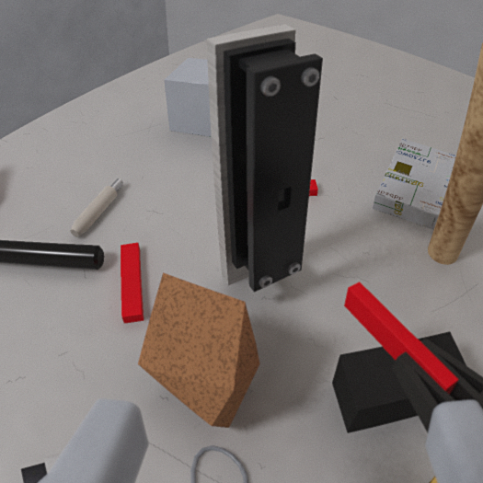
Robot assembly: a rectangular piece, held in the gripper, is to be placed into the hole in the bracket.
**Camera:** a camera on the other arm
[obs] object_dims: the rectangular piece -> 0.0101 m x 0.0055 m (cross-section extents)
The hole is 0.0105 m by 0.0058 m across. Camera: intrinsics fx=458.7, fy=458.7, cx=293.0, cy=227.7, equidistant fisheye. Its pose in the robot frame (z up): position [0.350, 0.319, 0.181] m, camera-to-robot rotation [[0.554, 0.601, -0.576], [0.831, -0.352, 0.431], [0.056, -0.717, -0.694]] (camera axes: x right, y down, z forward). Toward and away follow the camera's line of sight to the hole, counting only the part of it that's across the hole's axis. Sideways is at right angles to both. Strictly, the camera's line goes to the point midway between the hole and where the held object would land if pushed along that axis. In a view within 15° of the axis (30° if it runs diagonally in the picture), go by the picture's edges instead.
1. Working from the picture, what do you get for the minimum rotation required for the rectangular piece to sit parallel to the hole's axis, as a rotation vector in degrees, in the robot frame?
[0, 3, 0]
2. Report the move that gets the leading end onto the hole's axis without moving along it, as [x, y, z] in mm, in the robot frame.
[0.0, 0.5, 10.0]
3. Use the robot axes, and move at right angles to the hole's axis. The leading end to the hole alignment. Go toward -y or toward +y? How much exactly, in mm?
0.5 mm +y
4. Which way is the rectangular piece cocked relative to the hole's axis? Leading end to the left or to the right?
Left
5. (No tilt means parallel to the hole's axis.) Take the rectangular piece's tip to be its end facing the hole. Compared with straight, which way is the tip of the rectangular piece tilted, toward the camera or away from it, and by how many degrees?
Away from the camera, 3°
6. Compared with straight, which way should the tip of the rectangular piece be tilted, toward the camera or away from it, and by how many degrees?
Toward the camera, 3°
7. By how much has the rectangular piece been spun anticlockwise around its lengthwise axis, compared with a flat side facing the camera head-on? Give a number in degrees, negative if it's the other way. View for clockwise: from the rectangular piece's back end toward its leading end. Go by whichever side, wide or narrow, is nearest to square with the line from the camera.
-35
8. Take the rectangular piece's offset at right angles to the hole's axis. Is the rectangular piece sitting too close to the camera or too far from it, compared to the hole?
Too far
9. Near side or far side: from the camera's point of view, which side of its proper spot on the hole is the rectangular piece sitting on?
Far side
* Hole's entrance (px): [284, 199]
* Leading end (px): [351, 294]
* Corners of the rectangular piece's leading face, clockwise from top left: [347, 287], [360, 281], [355, 300], [343, 306]
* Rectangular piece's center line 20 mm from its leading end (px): [389, 332]
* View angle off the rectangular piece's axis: 63°
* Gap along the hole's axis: 45.0 mm
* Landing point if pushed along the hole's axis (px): [282, 218]
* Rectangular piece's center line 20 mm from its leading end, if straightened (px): [388, 334]
